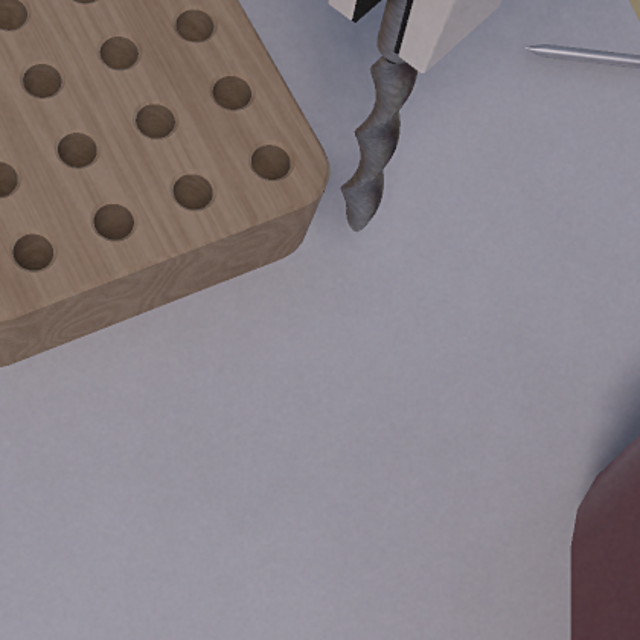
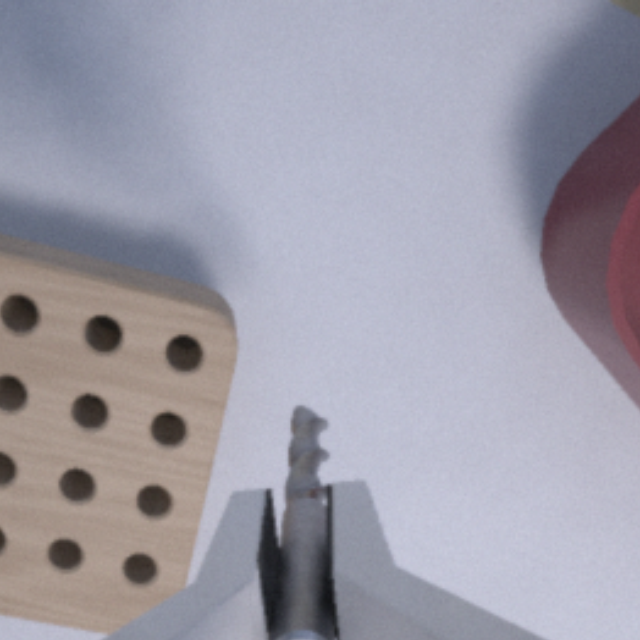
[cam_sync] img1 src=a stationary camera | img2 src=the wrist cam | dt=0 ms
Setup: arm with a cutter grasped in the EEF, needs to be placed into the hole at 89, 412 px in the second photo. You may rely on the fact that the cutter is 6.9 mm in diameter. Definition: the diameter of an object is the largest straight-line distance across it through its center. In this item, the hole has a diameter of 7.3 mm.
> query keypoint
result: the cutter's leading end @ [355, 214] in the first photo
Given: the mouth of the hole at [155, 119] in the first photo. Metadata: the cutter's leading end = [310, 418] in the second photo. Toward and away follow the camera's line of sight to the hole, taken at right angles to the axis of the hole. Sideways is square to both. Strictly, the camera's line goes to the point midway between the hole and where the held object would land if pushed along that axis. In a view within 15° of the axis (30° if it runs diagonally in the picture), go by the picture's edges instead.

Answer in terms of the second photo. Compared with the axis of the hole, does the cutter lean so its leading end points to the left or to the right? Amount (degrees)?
5.4° right

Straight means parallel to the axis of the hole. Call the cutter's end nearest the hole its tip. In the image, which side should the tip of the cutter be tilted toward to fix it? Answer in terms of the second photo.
Left

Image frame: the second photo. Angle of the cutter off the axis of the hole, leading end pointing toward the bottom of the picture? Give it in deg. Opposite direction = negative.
-0.8

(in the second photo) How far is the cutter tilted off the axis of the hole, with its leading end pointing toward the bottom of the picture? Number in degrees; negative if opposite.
-0.8

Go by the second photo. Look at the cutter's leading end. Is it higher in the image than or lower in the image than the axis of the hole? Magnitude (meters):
0.0040 m higher

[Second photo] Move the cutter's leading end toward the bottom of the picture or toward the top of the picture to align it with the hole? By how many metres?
0.0040 m down
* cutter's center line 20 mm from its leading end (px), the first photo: [372, 151]
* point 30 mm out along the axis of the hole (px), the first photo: [175, 34]
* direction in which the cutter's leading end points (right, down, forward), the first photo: [0.06, 0.49, 0.87]
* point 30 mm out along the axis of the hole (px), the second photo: [69, 457]
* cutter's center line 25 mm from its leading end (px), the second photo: [308, 463]
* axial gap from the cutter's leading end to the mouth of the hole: 0.0239 m
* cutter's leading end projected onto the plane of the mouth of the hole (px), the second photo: [300, 387]
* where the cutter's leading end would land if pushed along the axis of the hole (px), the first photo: [327, 272]
